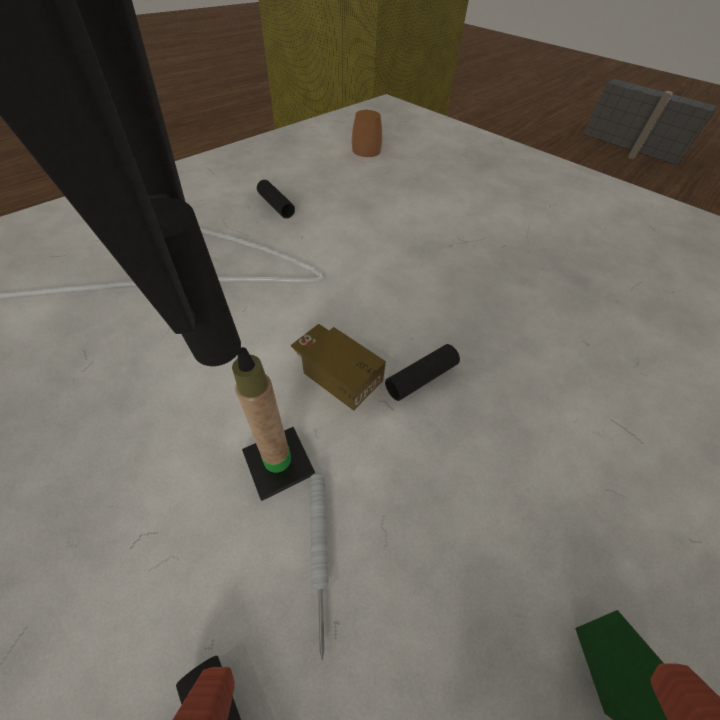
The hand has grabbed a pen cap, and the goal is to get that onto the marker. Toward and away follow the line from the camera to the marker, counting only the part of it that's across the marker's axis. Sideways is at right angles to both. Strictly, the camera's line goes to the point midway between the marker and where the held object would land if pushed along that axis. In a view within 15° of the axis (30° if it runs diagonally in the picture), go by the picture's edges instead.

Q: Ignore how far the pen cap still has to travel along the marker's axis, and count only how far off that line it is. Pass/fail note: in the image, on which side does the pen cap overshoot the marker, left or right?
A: Left
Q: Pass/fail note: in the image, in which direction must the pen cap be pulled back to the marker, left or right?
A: Right
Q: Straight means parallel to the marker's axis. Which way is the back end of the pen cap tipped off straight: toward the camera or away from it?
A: The back end is tipped toward the camera.
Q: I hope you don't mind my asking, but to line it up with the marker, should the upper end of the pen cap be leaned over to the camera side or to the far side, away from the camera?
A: Far side
